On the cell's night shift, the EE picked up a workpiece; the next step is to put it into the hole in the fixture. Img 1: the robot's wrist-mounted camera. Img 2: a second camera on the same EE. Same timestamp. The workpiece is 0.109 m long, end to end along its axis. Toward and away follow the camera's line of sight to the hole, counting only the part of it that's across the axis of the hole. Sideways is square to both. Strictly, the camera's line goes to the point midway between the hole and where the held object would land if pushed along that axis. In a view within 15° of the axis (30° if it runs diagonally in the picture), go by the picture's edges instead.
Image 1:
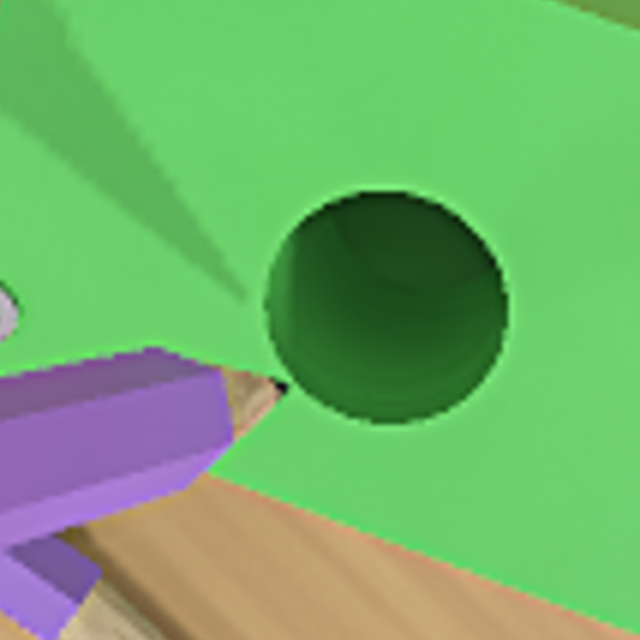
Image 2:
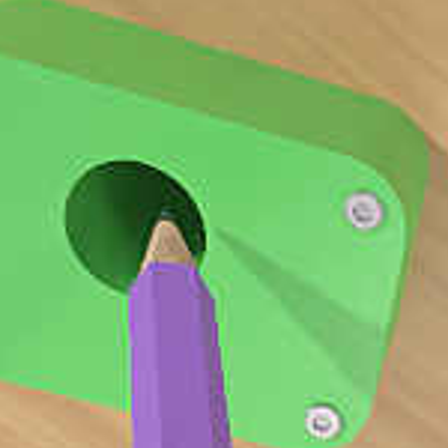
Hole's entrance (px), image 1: (385, 308)
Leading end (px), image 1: (284, 387)
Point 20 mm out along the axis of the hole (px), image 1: (349, 405)
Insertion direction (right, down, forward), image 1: [0.18, -0.28, 0.94]
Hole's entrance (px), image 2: (135, 230)
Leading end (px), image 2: (165, 211)
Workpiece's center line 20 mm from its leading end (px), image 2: (171, 297)
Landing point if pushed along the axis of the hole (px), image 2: (178, 197)
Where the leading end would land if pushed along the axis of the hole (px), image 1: (298, 356)
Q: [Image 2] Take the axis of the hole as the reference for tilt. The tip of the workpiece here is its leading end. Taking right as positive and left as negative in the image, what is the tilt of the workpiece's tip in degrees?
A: -12°
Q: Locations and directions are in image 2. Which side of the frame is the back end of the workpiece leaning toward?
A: Right
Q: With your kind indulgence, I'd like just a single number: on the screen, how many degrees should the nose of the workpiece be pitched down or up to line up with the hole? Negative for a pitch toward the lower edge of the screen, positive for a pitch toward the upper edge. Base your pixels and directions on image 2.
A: -12°
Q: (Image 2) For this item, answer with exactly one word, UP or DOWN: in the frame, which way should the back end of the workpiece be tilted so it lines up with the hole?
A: UP
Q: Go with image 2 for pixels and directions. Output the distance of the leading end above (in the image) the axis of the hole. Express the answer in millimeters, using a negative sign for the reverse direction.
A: 4
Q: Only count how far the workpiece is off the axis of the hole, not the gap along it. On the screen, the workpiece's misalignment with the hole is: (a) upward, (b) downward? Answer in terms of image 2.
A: (a) upward
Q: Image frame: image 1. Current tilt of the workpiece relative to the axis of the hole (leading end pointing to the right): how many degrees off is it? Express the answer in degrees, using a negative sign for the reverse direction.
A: 16
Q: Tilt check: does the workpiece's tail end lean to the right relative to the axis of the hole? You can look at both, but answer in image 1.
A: No
